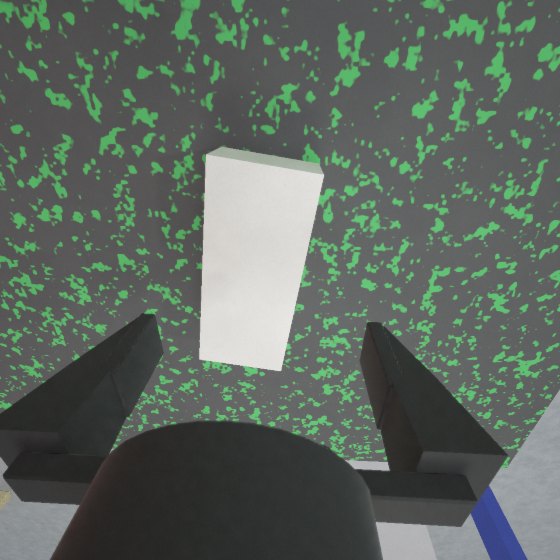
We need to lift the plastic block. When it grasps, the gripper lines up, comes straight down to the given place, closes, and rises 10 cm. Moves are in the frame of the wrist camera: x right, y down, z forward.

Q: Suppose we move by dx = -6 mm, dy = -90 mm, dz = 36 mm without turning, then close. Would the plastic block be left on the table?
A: Yes.

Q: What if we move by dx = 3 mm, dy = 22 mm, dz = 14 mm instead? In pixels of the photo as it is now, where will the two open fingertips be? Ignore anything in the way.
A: (179, 379) and (360, 387)

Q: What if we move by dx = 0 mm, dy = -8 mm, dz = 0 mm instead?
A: (160, 313) and (362, 321)
